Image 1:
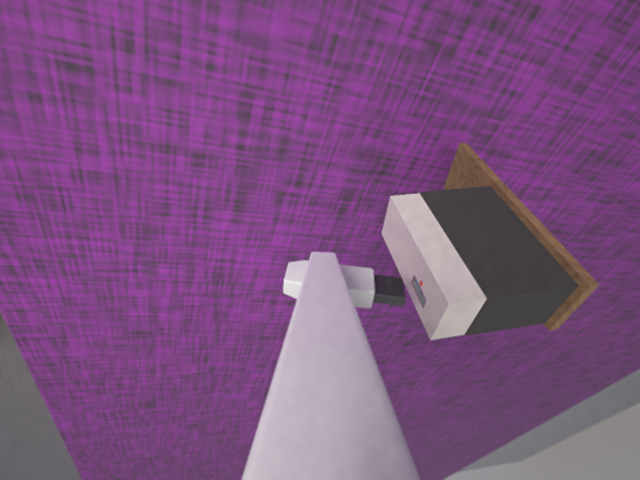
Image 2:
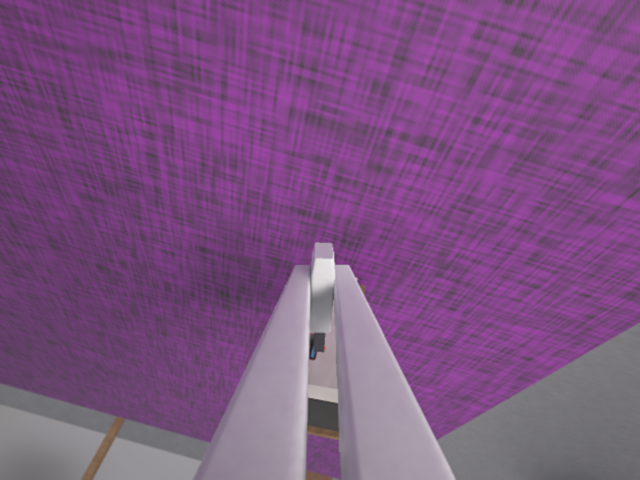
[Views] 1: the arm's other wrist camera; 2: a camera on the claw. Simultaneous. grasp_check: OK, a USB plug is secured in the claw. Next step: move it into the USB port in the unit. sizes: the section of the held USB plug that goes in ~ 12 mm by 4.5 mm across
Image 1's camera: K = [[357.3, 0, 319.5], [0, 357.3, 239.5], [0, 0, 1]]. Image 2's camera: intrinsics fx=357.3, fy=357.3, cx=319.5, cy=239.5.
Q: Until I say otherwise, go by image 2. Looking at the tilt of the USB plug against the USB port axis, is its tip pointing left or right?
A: left
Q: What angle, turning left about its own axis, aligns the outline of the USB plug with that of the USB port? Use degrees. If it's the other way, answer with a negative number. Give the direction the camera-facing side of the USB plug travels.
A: 11
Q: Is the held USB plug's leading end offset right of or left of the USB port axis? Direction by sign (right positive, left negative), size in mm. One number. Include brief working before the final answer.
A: Tip at [318, 342], USB port at [312, 346]
Gap along the axis ≈ 8.2 mm
Pushed straight in, it lands at [319, 351]
Its miss has a component of 6.8 px right
Scale that way ≈ 2.22 px/mm
Offset = 6.8 / 2.22 = 3.1 mm
Answer: 3.1
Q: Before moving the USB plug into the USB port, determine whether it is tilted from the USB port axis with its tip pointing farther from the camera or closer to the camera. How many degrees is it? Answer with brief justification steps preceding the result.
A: Tip at [318, 342]
30 mm back along its center line: [321, 285]
If it were straight, that would be at [315, 301]
The difference has a component of 17.2 px farther from the camera
At about 2.12 px/mm, that's 17.2 / 2.12 = 8.1 mm
Its back end leans asin(8.1 / 30) = 16° that way, so its tip points closer to the camera
Answer: closer, 16°
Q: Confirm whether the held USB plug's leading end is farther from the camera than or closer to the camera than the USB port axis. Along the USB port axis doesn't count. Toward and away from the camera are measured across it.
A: closer
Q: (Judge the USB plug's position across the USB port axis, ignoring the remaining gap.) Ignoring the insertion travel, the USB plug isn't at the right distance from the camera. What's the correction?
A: Move it farther from the camera.
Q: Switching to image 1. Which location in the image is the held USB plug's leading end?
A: [403, 291]
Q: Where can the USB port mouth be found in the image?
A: [418, 291]
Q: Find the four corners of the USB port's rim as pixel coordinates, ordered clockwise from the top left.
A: [414, 275], [426, 300], [423, 307], [411, 283]
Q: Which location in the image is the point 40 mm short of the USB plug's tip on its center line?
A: [300, 279]
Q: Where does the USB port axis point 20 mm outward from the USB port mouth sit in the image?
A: [371, 297]
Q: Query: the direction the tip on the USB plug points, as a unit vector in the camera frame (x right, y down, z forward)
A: [0.99, 0.12, -0.02]
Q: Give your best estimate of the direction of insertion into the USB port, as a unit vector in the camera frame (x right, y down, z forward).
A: [0.98, -0.10, 0.17]
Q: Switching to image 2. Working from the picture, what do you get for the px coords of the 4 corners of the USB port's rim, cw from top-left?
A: [310, 333], [320, 335], [314, 359], [304, 357]
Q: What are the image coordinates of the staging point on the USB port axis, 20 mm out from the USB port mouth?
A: [309, 322]
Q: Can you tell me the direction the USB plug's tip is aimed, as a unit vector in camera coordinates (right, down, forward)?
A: [-0.04, 0.88, 0.48]
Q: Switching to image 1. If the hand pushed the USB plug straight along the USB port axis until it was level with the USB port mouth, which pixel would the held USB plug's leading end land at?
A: [422, 289]
